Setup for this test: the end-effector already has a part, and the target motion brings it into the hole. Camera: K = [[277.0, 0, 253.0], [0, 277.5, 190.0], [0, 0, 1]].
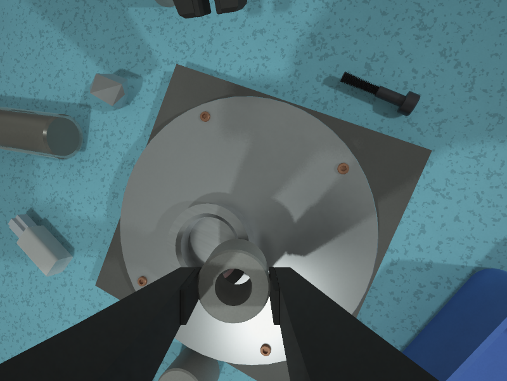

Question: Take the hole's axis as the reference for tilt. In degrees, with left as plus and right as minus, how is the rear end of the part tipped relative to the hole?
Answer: -13.2°
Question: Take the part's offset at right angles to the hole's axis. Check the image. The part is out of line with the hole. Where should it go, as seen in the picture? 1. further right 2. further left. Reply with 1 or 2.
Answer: 2
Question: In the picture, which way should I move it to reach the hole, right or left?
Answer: left
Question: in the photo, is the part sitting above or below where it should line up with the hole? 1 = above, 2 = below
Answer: 2
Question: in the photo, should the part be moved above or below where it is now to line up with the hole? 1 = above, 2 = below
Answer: 1
